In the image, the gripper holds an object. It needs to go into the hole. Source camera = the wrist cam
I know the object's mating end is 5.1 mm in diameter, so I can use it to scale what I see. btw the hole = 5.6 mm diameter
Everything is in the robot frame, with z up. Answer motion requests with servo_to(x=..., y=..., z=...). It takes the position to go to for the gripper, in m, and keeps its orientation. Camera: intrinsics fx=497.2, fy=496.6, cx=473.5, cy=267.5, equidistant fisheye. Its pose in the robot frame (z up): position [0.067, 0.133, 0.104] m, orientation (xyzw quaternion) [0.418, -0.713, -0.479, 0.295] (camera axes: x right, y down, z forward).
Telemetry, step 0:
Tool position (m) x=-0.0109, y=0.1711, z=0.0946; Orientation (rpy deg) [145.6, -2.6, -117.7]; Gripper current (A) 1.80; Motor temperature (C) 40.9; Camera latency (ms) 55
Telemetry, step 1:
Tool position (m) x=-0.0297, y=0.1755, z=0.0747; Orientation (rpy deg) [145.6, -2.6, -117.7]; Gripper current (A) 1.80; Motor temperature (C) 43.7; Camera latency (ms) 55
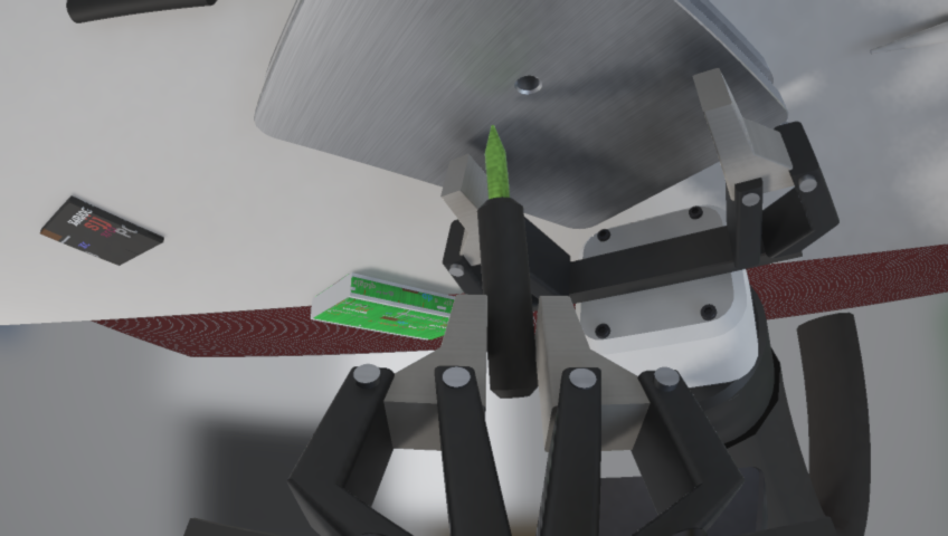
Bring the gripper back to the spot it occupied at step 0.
servo_to(x=-0.0109, y=0.1711, z=0.0946)
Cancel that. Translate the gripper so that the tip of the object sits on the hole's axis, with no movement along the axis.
servo_to(x=-0.0264, y=0.1639, z=0.0747)
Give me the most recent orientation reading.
[145.6, -2.6, -117.7]
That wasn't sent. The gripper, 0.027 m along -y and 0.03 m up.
servo_to(x=-0.0297, y=0.1485, z=0.1047)
